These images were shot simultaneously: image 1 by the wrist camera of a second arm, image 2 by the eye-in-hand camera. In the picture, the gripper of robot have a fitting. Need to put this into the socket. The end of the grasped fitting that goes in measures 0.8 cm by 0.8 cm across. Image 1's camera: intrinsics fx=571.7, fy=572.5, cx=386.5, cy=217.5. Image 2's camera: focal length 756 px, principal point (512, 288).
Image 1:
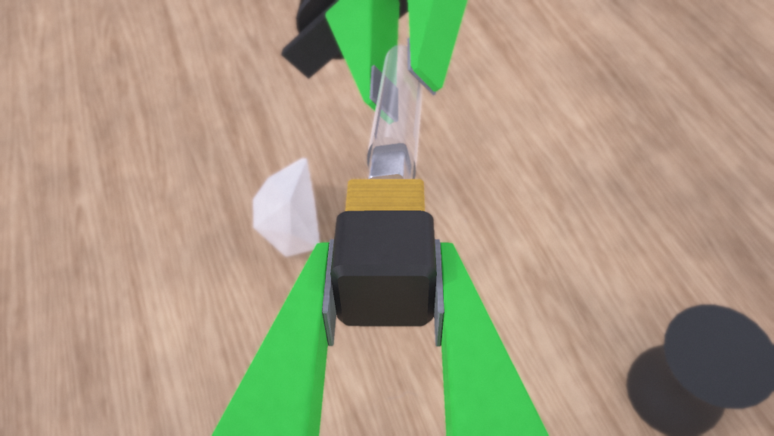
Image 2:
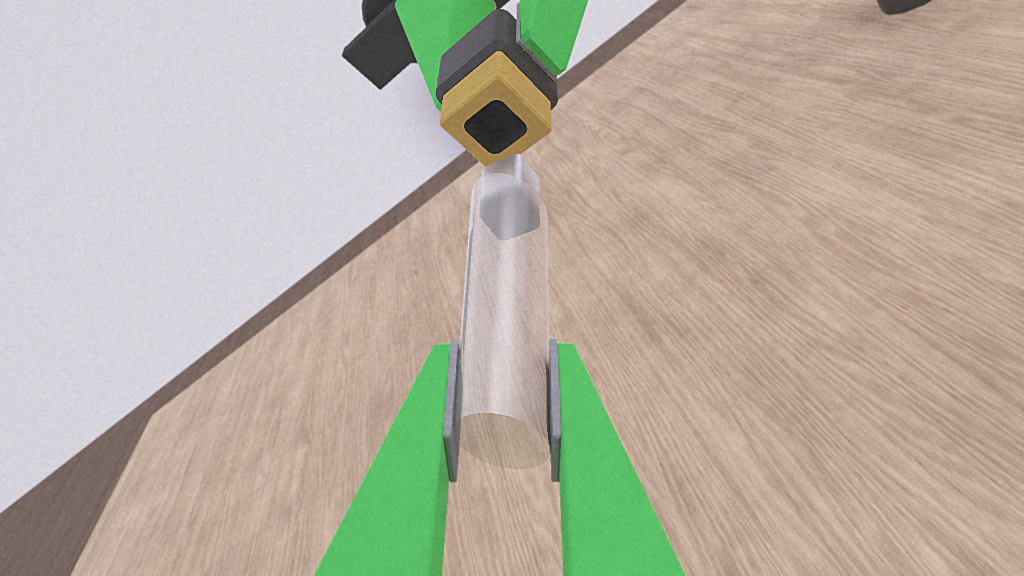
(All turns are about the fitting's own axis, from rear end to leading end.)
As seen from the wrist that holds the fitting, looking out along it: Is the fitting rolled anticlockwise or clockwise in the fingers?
Anticlockwise
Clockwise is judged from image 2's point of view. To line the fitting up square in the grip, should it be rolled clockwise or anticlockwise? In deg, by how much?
Clockwise, 29°
